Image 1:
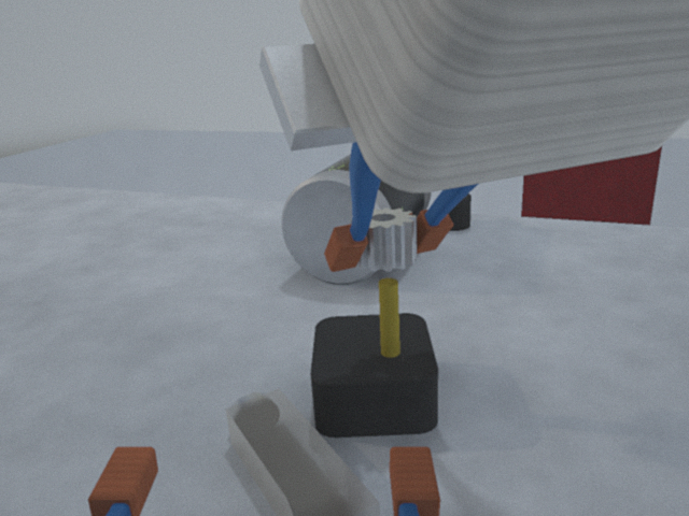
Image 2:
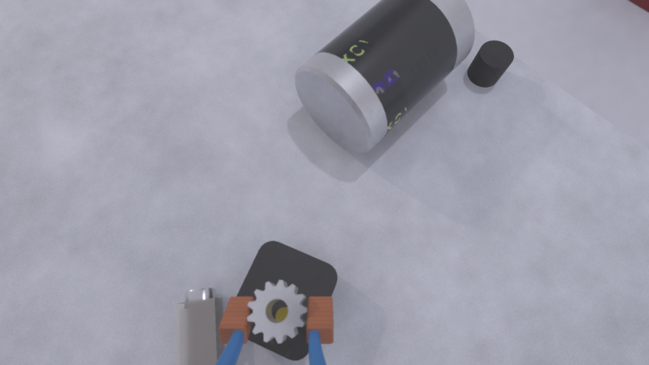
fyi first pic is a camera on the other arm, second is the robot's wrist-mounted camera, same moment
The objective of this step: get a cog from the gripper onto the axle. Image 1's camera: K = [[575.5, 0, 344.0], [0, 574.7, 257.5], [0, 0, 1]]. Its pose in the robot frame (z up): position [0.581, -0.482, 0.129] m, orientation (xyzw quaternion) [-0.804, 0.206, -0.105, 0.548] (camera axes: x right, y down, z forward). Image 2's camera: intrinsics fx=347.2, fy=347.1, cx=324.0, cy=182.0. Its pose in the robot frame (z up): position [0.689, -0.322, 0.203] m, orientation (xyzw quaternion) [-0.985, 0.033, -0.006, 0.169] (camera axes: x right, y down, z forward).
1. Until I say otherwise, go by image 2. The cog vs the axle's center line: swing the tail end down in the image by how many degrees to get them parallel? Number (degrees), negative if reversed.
0

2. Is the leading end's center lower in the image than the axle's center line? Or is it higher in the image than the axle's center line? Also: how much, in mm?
2.3 mm higher
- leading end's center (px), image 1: (384, 259)
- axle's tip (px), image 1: (388, 281)
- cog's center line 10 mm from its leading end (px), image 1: (383, 231)
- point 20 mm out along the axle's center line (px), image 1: (386, 227)
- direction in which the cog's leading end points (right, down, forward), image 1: [0.06, 0.93, 0.37]
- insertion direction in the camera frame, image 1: [0.06, 0.92, 0.38]
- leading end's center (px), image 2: (281, 310)
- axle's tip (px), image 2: (283, 315)
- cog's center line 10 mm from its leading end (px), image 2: (278, 310)
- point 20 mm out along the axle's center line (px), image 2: (277, 317)
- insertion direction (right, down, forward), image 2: [0.00, 0.33, 0.94]
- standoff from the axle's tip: 7.7 mm
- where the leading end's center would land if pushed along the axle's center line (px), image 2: (283, 310)
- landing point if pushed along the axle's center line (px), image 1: (385, 279)
